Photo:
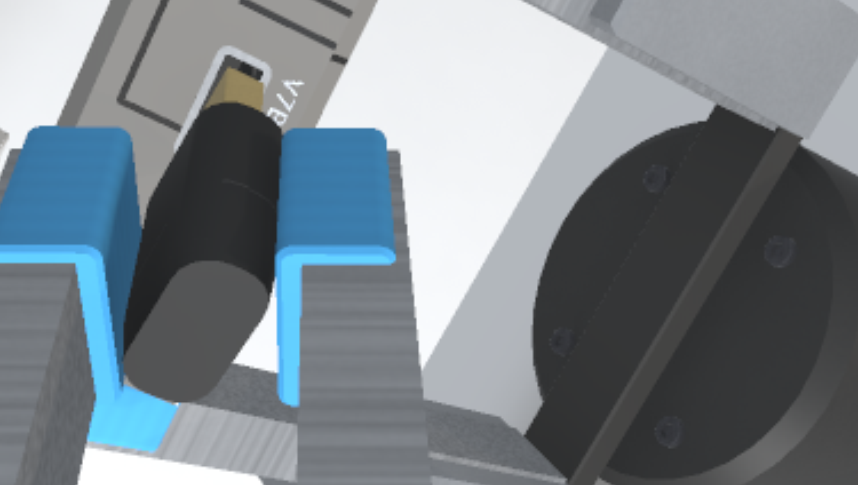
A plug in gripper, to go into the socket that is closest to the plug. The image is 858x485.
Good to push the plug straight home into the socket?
Not yet. Tilt the plug's tail end 3° to the right and 21° toward the top of the picture, pivoting on its tip. Turn it 2° anticlockwise, as seen from its tail end. Then push it straight in.

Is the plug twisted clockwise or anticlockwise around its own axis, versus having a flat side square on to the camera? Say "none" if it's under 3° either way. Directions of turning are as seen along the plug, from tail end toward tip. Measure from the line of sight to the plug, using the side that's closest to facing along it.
Clockwise

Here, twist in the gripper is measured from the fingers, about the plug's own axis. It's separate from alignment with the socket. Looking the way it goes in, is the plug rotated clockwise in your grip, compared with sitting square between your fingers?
Yes

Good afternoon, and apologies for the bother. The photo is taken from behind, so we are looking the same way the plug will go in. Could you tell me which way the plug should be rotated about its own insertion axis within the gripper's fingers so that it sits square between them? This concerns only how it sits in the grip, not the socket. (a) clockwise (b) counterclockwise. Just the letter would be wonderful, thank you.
b

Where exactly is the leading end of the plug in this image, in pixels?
[222, 115]

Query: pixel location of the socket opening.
[222, 110]

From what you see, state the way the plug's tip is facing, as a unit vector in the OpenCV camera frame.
[-0.01, -0.60, 0.80]

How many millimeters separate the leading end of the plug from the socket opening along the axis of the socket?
Can't tell exactly from nearly end-on: about 0 to 10 mm. A side view would help.

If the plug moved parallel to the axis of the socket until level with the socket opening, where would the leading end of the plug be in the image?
[223, 111]
